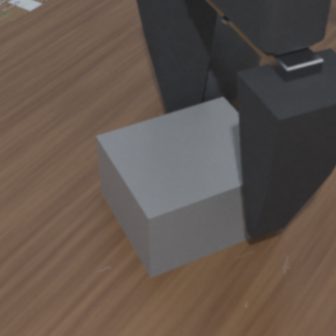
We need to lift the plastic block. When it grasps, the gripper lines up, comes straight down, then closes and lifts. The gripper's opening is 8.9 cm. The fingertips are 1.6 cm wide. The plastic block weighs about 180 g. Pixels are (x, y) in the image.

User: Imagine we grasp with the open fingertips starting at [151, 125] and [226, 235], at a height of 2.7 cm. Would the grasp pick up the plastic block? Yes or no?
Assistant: Yes
